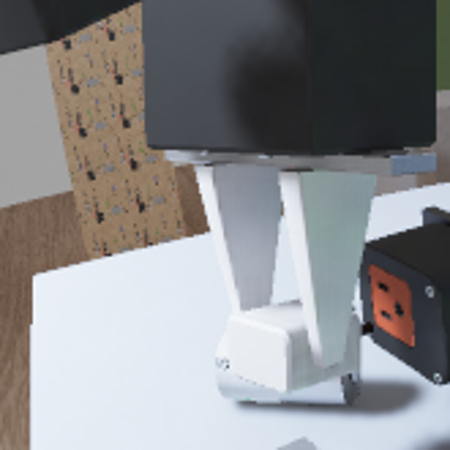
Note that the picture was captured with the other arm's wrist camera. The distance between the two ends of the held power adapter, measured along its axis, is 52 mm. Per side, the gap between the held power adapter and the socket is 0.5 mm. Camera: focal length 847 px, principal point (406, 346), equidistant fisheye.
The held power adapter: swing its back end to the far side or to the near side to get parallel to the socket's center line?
far side
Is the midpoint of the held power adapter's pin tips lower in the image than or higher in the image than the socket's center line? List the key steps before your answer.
Leading end at (359, 324), socket at (391, 305)
Gap along the axis ≈ 15.0 mm
Pushed straight in, it lands at (391, 313)
Its miss has a component of 8.1 px toward the bottom of the picture
Scale that way ≈ 2.48 px/mm
Offset = 8.1 / 2.48 = 3.3 mm
Answer: lower
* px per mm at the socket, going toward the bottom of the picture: 2.5
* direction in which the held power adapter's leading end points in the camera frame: [0.67, -0.22, 0.71]
